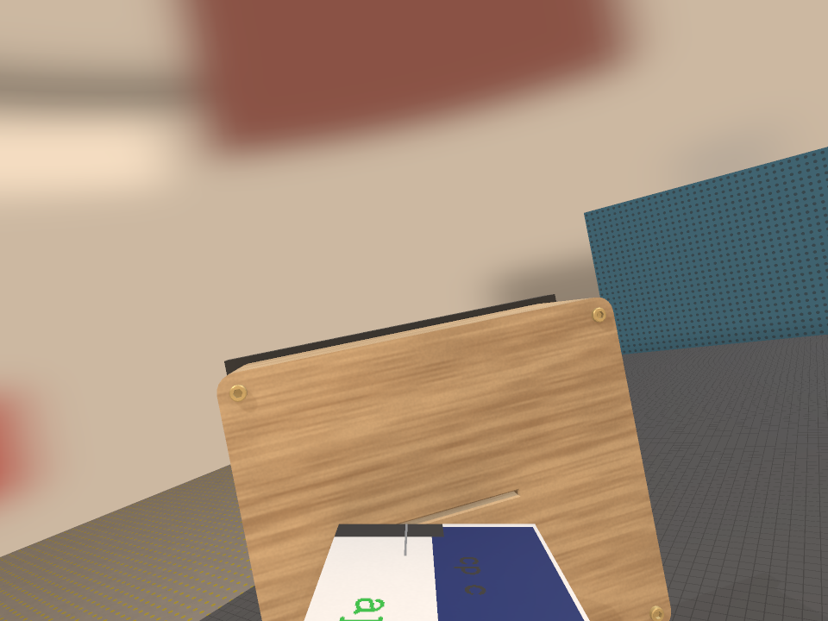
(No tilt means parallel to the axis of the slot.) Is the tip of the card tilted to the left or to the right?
The tip is tilted to the right.
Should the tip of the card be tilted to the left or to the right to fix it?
The tip should be tilted to the left.
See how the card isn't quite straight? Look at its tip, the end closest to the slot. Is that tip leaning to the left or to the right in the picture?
Right
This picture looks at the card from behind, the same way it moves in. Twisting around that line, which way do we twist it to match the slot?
Counterclockwise.
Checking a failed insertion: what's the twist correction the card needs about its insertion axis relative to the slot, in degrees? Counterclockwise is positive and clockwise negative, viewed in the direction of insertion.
11°
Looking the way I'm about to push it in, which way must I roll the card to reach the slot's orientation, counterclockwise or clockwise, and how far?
Counterclockwise, 11°.
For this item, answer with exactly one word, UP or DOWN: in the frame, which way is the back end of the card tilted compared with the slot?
DOWN
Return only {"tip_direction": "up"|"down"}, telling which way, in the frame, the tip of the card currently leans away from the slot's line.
{"tip_direction": "up"}
